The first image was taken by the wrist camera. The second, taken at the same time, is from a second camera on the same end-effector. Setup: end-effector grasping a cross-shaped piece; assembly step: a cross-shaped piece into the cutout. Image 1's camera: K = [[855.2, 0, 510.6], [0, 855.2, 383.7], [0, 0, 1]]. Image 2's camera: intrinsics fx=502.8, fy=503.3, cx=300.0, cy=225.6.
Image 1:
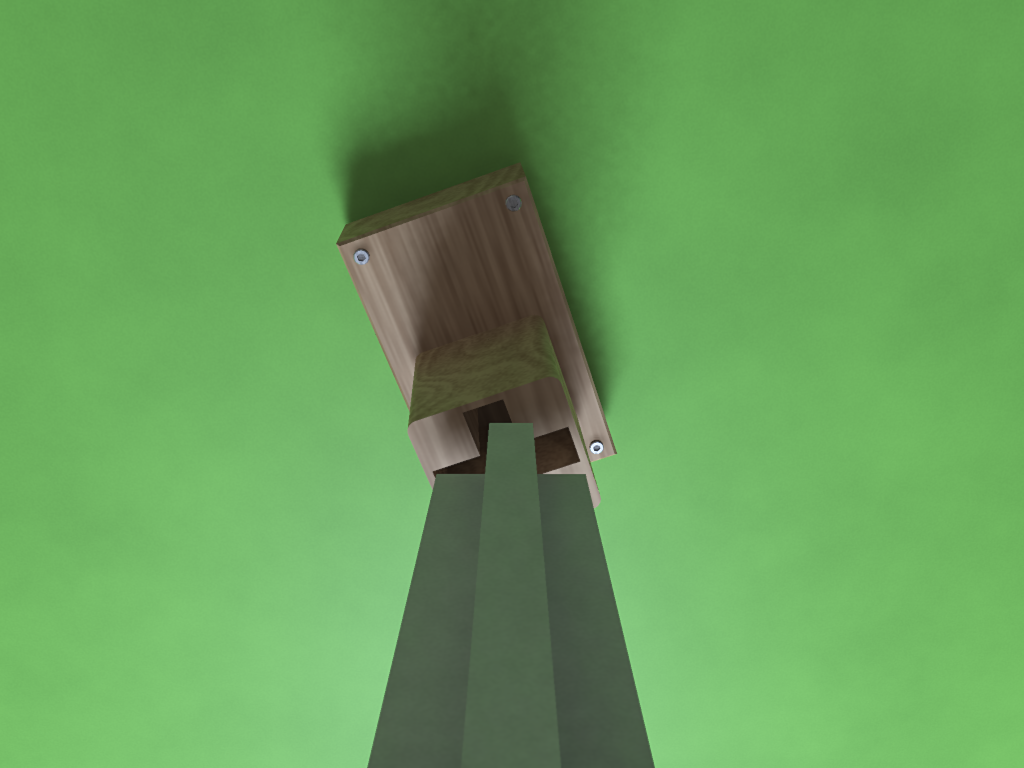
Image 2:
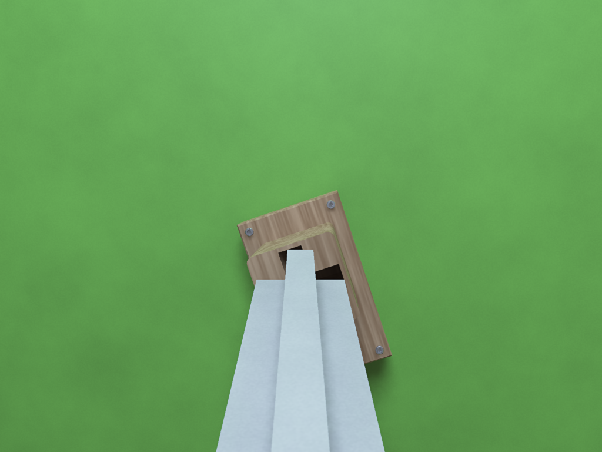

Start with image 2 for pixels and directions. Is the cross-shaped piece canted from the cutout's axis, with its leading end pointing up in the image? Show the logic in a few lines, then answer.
Leading end at (300, 291)
50 mm back along its center line: (300, 351)
If it were straight, that would be at (291, 327)
The difference has a component of 24.7 px down in the image
At about 3.11 px/mm, that's 24.7 / 3.11 = 7.9 mm
Its rear end leans asin(7.9 / 50) = 9° that way, so its leading end points up in the image
Answer: yes
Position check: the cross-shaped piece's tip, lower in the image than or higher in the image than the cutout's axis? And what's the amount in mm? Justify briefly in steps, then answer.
Leading end at (300, 291), cutout at (303, 288)
Gap along the axis ≈ 11.4 mm
Pushed straight in, it lands at (301, 285)
Its miss has a component of 2.8 px up in the image
Scale that way ≈ 2.27 px/mm
Offset = 2.8 / 2.27 = 1.2 mm
Answer: 1.2 mm higher
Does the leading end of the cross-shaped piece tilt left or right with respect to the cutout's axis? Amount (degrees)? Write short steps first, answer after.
Leading end at (300, 291)
50 mm back along its center line: (300, 351)
If it were straight, that would be at (291, 327)
The difference has a component of 9.1 px right
At about 3.18 px/mm, that's 9.1 / 3.18 = 2.9 mm
Its rear end leans asin(2.9 / 50) = 3° that way, so its leading end points left
Answer: 3° left
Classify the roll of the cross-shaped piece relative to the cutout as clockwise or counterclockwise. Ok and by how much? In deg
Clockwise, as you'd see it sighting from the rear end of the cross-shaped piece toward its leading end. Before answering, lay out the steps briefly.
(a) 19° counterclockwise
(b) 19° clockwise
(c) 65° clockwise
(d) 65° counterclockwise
Across its leading end, its midline runs from (256, 291) to (344, 291)
Matched to the cutout, that would run from (259, 304) to (341, 277)
So it's rolled about 19° clockwise
Answer: b
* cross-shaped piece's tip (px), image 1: (511, 494)
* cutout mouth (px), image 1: (506, 466)
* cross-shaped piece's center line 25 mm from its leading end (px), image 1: (511, 538)
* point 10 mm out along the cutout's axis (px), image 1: (508, 486)
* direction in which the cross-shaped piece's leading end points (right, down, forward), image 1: [0.00, -0.26, 0.97]
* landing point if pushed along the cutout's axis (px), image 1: (508, 470)
